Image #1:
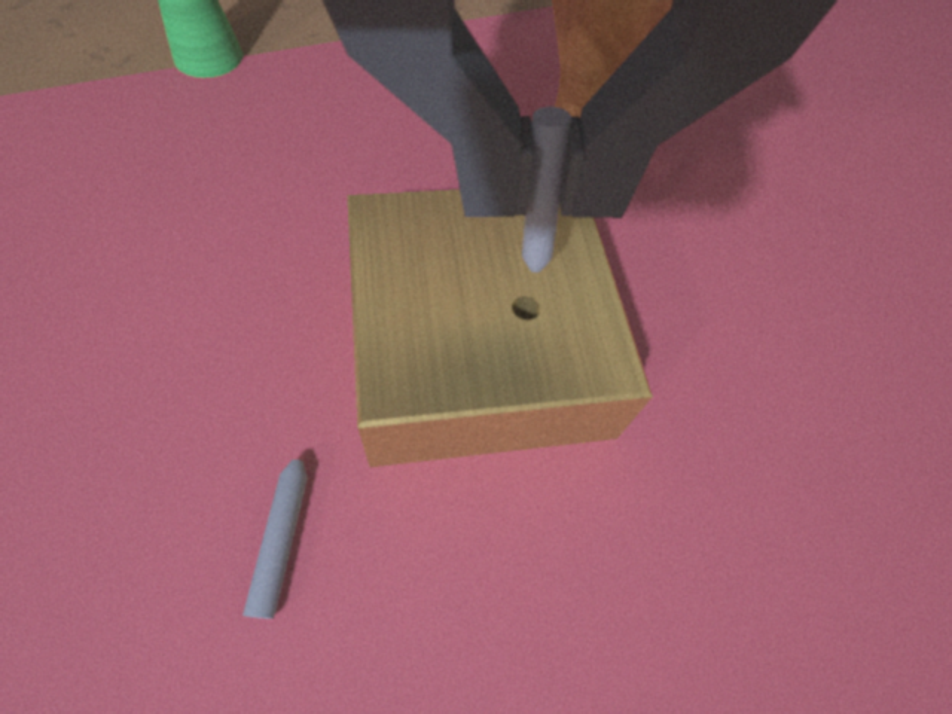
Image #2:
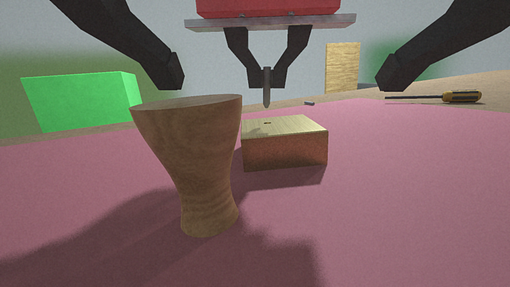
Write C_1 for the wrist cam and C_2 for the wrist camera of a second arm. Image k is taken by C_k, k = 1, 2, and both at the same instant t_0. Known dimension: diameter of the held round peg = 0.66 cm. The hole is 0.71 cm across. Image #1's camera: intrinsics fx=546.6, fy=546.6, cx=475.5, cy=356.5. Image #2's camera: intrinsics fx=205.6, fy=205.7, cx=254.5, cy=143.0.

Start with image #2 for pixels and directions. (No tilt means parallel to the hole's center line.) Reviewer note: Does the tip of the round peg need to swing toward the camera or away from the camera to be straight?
The tip needs to swing 8.3° toward the camera.
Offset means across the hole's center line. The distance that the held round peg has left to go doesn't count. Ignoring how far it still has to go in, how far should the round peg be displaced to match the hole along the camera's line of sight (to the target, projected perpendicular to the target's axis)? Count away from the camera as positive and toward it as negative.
+1 mm
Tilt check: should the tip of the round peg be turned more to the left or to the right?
right
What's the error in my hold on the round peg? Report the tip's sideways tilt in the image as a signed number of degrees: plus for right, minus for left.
-4.5°
